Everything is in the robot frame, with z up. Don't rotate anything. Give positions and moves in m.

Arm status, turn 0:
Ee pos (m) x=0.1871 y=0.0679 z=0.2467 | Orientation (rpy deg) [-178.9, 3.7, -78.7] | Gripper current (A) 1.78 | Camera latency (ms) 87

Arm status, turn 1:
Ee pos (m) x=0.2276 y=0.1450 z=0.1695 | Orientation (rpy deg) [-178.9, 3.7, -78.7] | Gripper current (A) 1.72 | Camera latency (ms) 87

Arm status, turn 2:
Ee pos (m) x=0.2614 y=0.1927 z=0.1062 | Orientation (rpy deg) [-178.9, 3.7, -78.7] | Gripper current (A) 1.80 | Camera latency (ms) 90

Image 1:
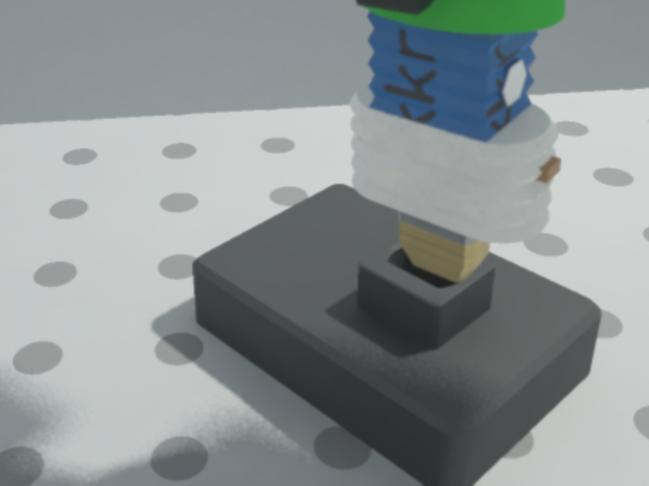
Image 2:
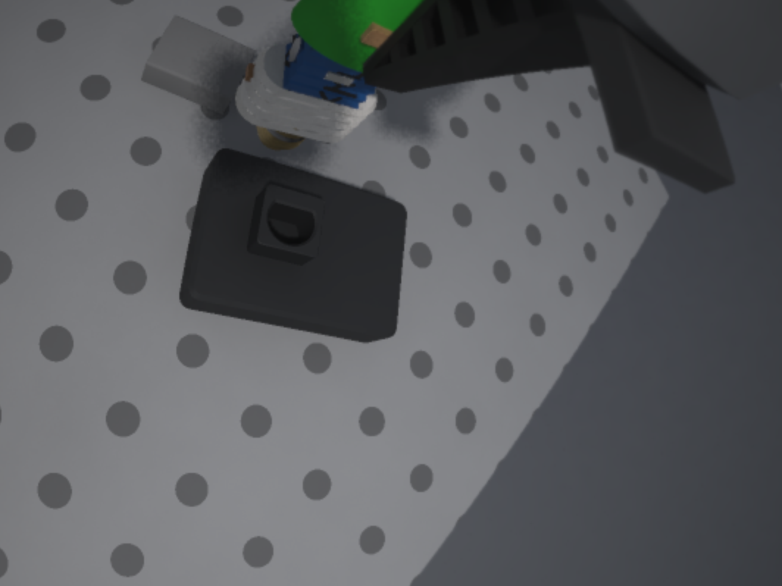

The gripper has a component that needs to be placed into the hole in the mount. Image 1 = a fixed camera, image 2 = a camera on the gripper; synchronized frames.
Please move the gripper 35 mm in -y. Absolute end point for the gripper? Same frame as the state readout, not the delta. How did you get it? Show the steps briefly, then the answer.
Now at x=0.2614 y=0.1927 z=0.1062
Move by x=0.0000 y=-0.0350 z=0.0000
x: 0.2614 + 0.0000 = 0.2614
y: 0.1927 - 0.0350 = 0.1577
z: 0.1062 + 0.0000 = 0.1062
=> x=0.2614 y=0.1577 z=0.1062

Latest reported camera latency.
90 ms
